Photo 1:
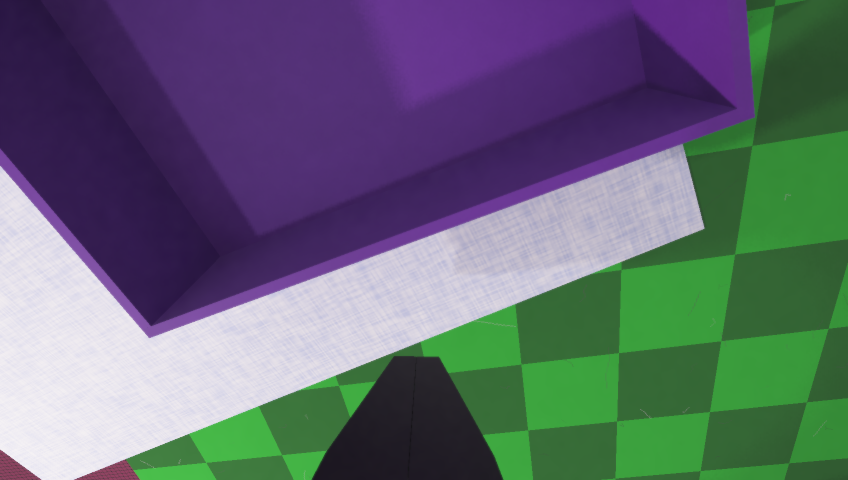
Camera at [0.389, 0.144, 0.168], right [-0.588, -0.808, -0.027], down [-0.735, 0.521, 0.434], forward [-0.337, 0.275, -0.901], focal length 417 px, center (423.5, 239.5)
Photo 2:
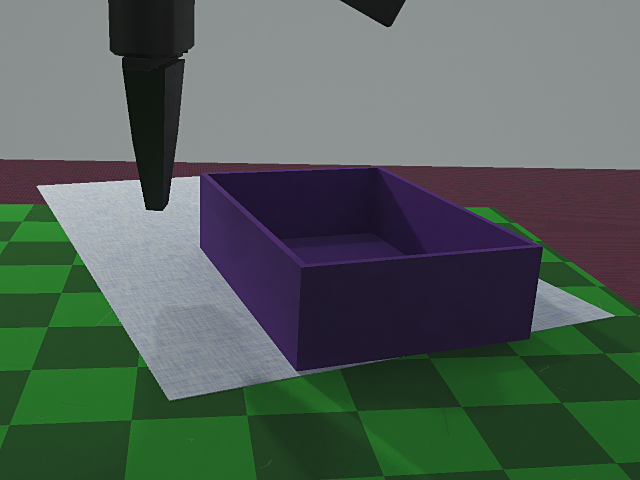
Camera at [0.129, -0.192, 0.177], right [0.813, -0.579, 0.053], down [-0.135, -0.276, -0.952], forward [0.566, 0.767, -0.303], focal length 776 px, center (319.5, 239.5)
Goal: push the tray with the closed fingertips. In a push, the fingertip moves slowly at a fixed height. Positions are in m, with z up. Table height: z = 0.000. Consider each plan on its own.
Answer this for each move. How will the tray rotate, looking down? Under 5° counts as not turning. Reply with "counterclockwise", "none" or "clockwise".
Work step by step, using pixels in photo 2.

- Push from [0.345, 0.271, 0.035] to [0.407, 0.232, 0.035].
Center of mass: [346, 260]
Path: [170, 206] to [280, 210]
Looking along the push, its line passes 0.050 m left of the center of mass.
Pushing on the left turns it clockwise.
Answer: clockwise

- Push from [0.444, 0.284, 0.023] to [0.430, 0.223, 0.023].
Center of mass: [346, 260]
Path: [284, 204] to [314, 227]
Looking along the push, its line passes 0.001 m left of the center of mass.
That leaves almost no lever to turn it.
Answer: none

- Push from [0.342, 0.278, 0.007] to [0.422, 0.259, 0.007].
Center of mass: [346, 260]
Path: [163, 243] to [276, 236]
Looking along the push, its line passes 0.090 m left of the center of mass.
Pushing on the left turns it clockwise.
Answer: clockwise
